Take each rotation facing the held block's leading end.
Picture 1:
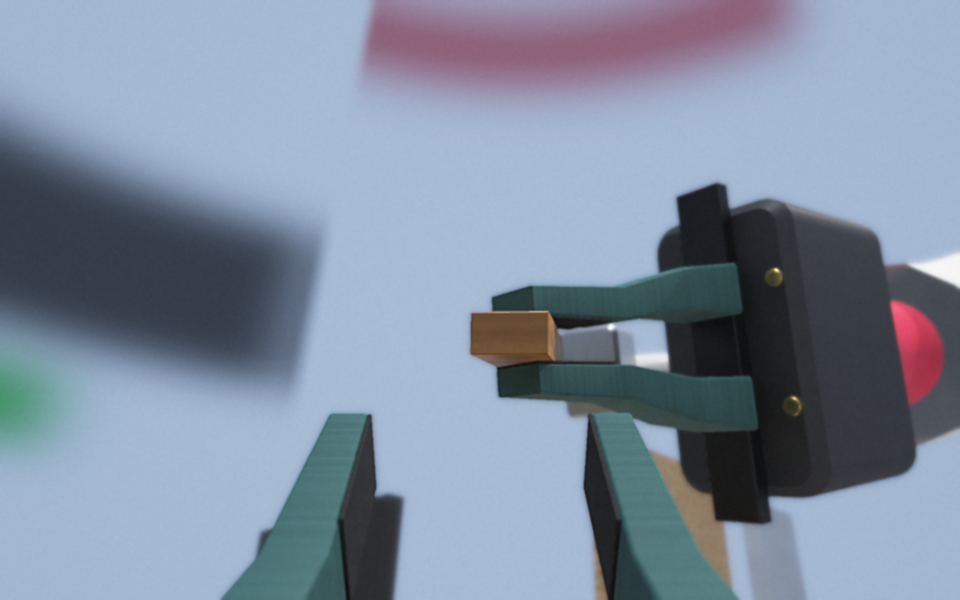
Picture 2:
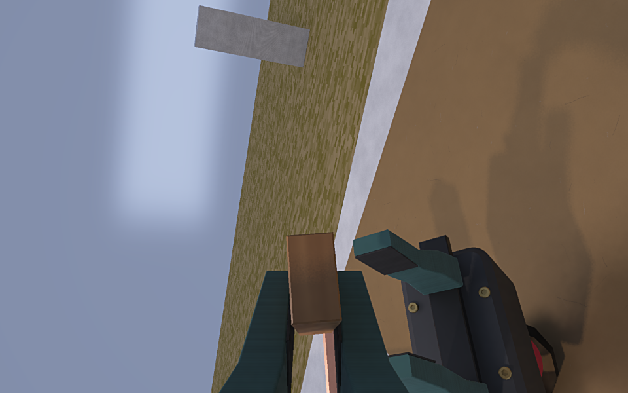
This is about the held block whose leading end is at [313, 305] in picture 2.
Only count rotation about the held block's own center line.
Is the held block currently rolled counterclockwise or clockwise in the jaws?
clockwise
